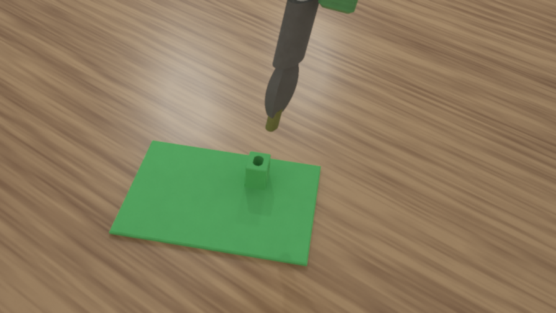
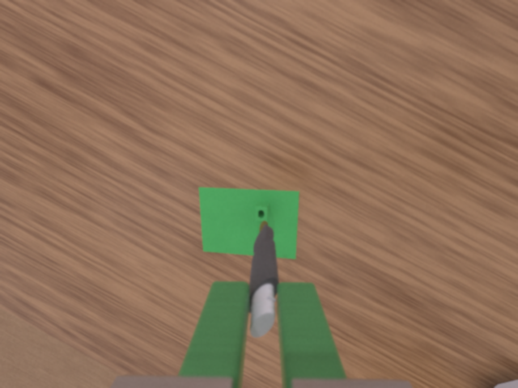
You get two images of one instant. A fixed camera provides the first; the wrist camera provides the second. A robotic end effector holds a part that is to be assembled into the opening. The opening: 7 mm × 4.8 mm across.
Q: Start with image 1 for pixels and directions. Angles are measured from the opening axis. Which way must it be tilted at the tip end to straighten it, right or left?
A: right

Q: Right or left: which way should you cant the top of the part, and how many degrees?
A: Left, 7 degrees

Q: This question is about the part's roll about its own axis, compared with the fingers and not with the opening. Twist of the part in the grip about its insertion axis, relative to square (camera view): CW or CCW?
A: CW

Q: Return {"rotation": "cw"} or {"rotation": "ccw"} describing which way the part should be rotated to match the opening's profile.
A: {"rotation": "ccw"}

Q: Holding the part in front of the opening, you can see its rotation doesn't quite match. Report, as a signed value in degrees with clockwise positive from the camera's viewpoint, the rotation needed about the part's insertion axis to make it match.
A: -32 degrees

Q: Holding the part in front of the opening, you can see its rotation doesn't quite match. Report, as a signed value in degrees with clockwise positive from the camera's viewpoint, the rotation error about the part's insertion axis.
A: +32 degrees

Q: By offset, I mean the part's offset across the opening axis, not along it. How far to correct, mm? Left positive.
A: 5 mm

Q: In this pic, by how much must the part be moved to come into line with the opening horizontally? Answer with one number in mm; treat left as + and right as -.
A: +5 mm
